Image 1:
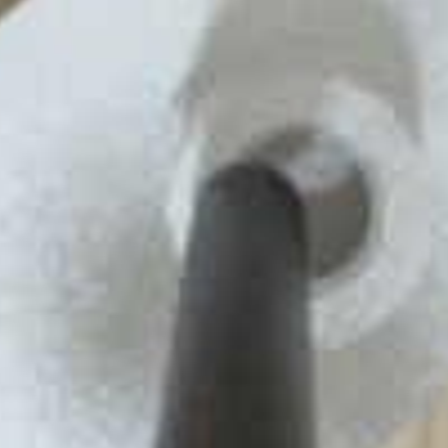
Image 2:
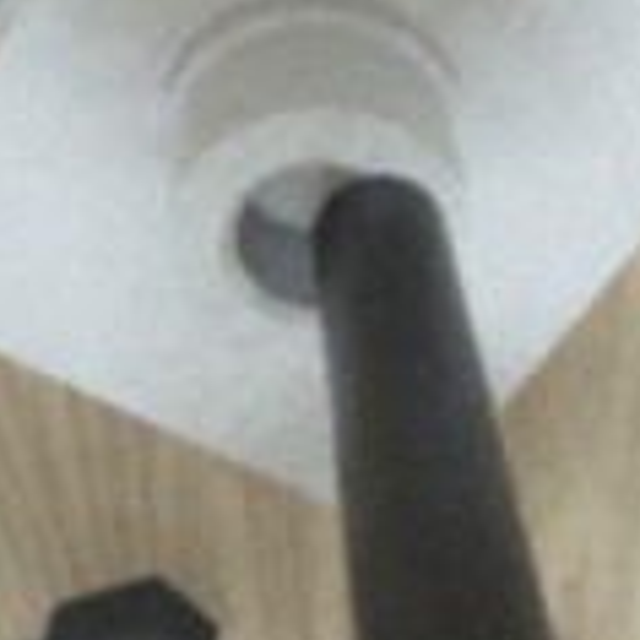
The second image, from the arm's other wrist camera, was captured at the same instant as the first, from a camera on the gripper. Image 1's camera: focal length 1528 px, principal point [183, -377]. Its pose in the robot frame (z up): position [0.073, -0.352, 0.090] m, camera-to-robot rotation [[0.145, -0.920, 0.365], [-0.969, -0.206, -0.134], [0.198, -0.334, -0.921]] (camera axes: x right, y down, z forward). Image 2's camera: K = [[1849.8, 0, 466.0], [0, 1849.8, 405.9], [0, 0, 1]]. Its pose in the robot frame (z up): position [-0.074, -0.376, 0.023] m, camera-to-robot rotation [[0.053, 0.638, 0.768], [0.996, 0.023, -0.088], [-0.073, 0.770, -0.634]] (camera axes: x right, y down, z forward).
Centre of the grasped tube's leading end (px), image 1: [249, 220]
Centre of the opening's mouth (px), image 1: [302, 209]
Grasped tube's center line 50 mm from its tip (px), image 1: [238, 400]
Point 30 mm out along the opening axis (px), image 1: [318, 268]
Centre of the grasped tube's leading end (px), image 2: [380, 237]
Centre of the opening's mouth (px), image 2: [320, 247]
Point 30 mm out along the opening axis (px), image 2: [328, 401]
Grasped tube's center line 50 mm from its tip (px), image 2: [420, 460]
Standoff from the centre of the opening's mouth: 2 mm
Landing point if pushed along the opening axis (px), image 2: [379, 226]
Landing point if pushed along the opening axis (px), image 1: [248, 216]

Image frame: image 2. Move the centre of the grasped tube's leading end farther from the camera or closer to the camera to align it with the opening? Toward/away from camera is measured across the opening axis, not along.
Farther

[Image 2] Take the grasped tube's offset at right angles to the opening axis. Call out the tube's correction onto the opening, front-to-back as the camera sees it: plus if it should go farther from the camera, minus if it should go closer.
+2 mm

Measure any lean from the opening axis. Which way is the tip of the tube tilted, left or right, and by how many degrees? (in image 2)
Left, 2 degrees

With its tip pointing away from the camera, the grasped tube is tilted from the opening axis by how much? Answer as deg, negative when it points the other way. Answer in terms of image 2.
+8

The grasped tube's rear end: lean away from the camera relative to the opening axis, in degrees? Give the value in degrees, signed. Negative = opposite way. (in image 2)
-8

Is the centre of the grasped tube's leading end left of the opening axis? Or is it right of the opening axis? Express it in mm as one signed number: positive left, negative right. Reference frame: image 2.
-7

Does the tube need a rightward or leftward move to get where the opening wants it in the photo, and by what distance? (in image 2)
Leftward, 7 mm
